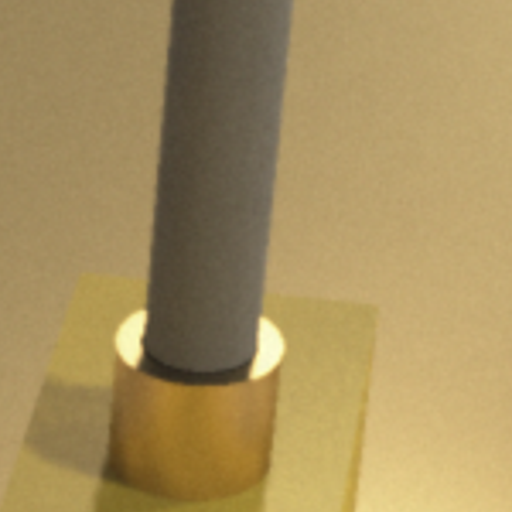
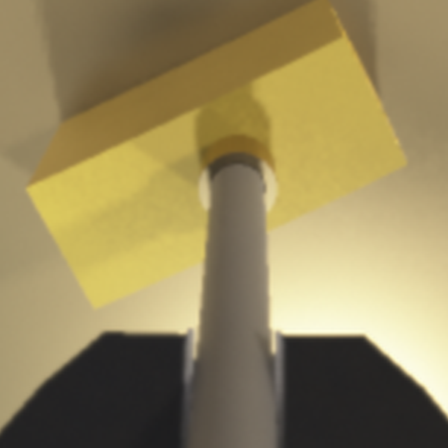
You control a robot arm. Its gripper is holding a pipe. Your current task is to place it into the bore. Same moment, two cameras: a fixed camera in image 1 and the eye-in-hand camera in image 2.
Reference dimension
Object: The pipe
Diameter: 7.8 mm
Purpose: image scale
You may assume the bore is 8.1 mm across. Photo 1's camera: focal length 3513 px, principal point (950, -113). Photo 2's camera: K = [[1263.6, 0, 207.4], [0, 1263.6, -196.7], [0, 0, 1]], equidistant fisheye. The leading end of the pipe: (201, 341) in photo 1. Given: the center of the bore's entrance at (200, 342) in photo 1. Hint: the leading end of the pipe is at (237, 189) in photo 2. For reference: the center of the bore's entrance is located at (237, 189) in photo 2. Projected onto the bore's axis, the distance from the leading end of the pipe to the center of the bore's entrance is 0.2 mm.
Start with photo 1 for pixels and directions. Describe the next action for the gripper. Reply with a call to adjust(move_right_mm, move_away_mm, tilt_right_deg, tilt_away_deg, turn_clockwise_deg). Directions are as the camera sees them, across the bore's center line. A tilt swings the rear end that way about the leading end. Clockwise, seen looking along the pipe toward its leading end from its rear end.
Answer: adjust(0.0, 0.1, 0, 0, 0)
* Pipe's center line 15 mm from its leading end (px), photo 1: (219, 148)
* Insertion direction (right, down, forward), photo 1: [-0.16, 0.91, 0.38]
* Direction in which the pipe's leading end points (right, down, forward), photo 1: [-0.16, 0.91, 0.39]
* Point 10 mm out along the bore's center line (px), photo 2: (237, 211)
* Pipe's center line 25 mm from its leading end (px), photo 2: (236, 252)
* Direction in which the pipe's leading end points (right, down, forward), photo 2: [0.03, -0.02, 1.00]
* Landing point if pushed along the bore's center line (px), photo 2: (237, 189)
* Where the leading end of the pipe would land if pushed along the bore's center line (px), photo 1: (200, 343)
